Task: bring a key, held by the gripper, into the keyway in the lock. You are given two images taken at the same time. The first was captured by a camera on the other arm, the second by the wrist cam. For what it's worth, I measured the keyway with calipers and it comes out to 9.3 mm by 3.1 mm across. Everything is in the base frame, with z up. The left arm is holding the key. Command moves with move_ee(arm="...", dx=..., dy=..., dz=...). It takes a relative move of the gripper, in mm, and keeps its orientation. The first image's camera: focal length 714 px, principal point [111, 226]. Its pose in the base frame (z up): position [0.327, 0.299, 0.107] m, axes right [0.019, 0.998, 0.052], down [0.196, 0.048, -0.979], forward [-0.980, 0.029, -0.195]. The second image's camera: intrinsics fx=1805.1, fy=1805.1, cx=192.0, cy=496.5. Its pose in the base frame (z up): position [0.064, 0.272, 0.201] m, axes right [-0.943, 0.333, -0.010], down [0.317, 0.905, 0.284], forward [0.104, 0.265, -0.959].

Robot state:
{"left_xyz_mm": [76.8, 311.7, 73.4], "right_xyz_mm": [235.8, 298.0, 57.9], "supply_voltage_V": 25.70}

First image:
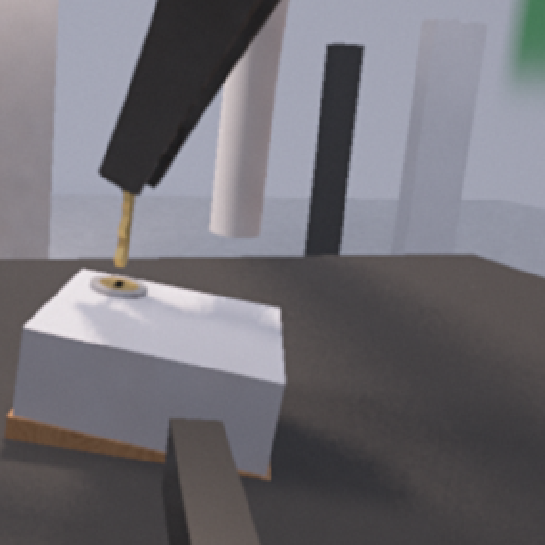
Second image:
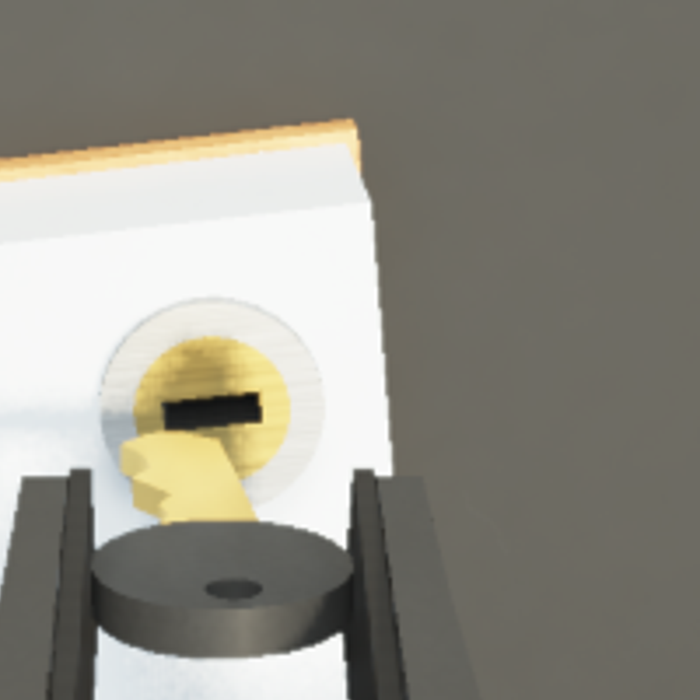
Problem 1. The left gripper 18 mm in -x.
move_ee(arm="left", dx=-18.0, dy=0.0, dz=0.0)
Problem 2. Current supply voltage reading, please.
25.70 V
